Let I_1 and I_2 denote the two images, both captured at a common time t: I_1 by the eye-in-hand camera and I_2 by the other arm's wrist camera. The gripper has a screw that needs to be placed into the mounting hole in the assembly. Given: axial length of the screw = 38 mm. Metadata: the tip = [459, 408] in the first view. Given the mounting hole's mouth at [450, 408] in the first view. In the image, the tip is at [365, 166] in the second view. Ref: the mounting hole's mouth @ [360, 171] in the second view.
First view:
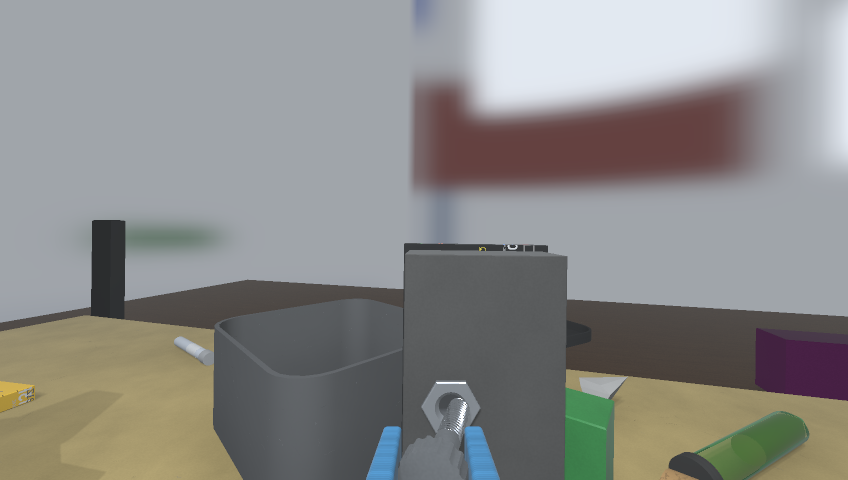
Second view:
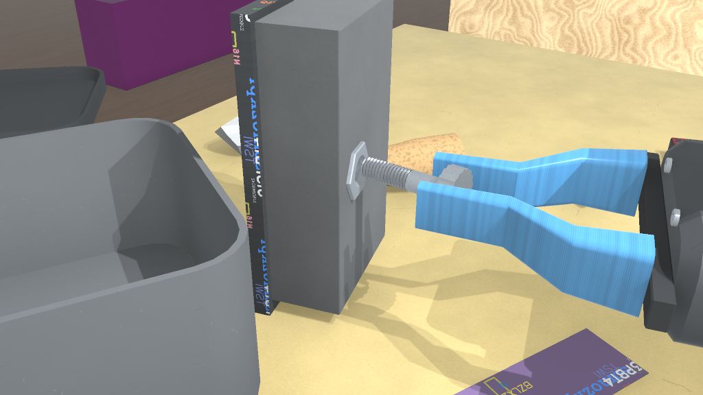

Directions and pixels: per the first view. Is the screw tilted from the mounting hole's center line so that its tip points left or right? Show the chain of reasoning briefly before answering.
Tip at [459, 408]
30 mm back along its center line: [438, 466]
If it were straight, that would be at [468, 469]
The difference has a component of 29.4 px left
At about 3.72 px/mm, that's 29.4 / 3.72 = 7.9 mm
Its back end leans asin(7.9 / 30) = 15° that way, so its tip points right
Final answer: Right
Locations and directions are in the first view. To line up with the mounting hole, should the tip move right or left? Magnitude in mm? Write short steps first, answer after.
Tip at [459, 408], mounting hole at [450, 408]
Gap along the axis ≈ 1.1 mm
Pushed straight in, it lands at [459, 406]
Its miss has a component of 8.2 px right
Scale that way ≈ 2.75 px/mm
Offset = 8.2 / 2.75 = 3.0 mm
Final answer: 3.0 mm left
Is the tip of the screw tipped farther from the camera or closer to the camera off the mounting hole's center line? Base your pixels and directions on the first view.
Farther
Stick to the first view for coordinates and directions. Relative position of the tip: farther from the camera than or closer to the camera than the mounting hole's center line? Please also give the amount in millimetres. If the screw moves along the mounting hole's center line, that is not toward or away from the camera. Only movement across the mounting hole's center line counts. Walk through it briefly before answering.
The first view: tip at [459, 408], mounting hole at [450, 408]
The second view: tip at [365, 166], mounting hole at [360, 171]
Let g be the gap along the axis, d the offset away from the first view's camera, and s the offset to the right in the first view
s ≈ 3.0 mm
In the first view it looks 0.3 mm out along the axis: 0.48 g + 0.88 d - 0.02 s = 0.3
In the second view it looks 1.7 mm out along the axis: 0.96 g + 0.16 d + 0.22 s = 1.7
Solving: g = 1.1 mm, d = -0.2 mm
Final answer: 0.2 mm closer
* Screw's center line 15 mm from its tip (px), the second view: [400, 177]
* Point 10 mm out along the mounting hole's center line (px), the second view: [386, 175]
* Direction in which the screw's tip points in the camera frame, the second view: [-0.83, -0.28, 0.49]
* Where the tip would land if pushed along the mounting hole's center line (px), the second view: [362, 166]
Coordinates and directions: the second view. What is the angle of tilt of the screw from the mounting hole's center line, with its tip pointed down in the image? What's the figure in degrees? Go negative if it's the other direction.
-7
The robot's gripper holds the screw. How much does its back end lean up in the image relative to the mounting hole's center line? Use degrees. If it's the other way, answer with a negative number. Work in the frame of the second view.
-7
